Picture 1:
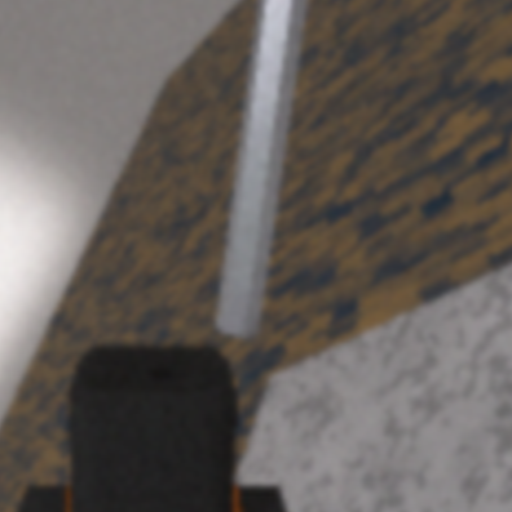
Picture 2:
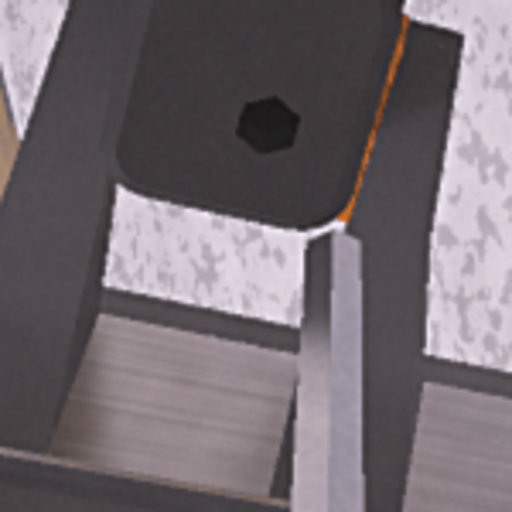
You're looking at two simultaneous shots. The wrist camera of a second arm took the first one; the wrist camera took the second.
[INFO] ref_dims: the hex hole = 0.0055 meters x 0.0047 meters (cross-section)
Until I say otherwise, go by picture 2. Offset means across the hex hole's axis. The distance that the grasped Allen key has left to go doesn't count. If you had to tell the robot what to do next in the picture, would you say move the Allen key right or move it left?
I'd say move it left.
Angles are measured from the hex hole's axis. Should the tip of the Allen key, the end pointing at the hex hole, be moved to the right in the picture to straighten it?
Yes
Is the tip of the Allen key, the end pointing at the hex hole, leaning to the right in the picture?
No
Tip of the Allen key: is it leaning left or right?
Left.
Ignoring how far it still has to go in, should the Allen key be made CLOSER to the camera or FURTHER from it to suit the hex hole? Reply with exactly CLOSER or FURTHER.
CLOSER
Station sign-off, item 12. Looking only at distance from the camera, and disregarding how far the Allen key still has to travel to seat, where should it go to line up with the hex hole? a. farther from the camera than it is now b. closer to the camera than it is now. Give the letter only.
b
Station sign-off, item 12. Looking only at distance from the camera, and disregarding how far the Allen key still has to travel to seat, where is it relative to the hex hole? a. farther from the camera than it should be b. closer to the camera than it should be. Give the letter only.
a
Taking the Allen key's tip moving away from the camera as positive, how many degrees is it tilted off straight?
-5°
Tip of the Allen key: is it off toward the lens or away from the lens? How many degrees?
Toward the lens, 5°
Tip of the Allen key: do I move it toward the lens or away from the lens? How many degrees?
Away from the lens, 5°
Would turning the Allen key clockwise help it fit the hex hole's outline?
Yes.
